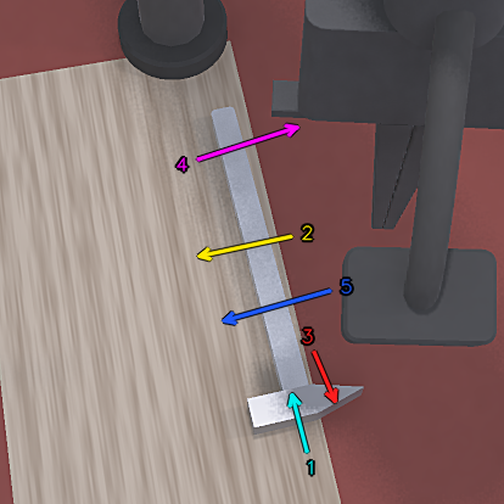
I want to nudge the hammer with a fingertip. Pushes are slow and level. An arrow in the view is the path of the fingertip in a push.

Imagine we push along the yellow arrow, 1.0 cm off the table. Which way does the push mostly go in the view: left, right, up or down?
left

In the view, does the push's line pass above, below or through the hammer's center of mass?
Above it

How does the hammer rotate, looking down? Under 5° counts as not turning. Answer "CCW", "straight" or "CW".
CCW
